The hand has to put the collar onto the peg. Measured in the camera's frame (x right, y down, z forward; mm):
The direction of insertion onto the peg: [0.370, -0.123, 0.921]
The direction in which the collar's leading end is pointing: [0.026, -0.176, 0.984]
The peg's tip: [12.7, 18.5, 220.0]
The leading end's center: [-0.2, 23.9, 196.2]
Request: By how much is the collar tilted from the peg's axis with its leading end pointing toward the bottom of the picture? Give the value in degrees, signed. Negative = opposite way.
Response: -3
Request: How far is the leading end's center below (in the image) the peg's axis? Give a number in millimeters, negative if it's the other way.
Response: 2.2
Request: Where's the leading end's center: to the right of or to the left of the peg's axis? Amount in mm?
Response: Left, 3.0 mm
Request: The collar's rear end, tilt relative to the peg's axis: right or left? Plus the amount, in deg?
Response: Right, 20°
